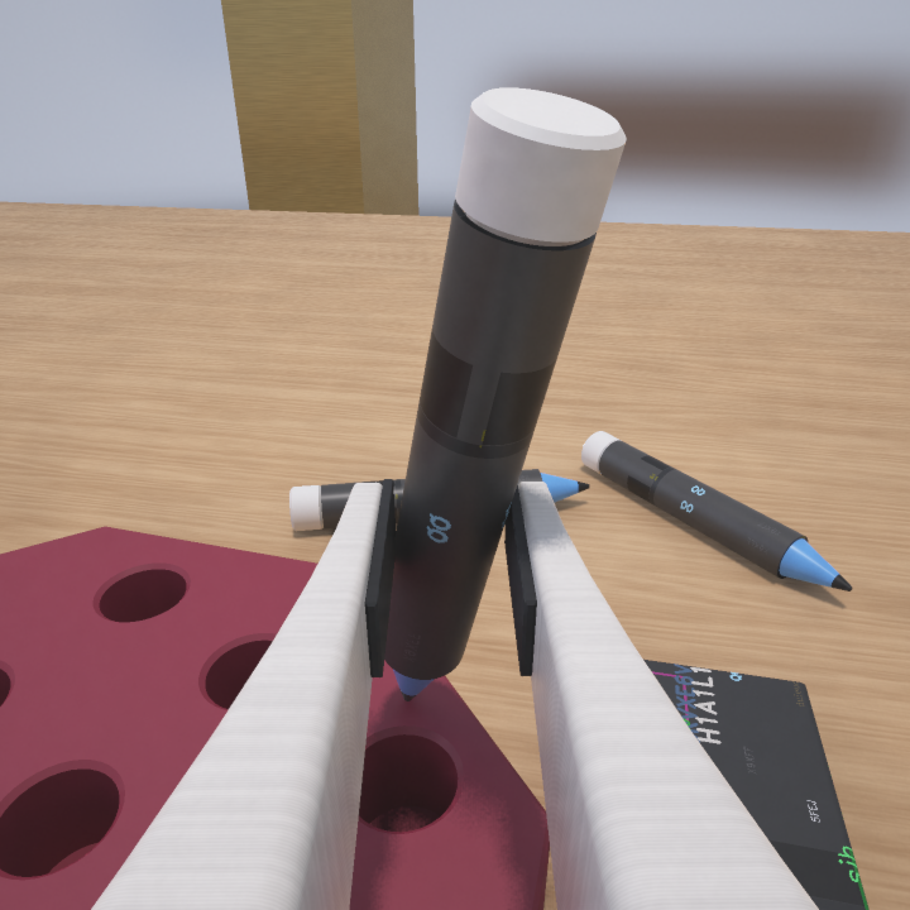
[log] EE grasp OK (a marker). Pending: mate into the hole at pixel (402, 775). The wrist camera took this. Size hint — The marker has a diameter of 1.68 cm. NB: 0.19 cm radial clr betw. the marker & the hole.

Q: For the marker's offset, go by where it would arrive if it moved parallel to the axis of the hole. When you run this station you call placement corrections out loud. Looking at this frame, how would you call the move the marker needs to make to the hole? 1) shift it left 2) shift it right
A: 1
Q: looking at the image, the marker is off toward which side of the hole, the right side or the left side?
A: the right side
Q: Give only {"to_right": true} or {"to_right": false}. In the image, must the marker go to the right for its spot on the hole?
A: {"to_right": false}
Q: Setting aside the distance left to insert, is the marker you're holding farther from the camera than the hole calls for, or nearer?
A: Farther
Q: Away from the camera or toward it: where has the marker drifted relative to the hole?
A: Away from it
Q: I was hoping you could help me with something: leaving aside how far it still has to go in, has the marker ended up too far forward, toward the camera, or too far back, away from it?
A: back
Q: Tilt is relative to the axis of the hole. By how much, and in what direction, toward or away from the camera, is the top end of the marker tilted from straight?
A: 13° toward the camera
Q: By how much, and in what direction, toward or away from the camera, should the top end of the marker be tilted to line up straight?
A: 13° away from the camera
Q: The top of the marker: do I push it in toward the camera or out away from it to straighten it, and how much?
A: Out away from the camera, 13 degrees
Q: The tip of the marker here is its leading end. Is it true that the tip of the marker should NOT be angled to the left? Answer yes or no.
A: yes
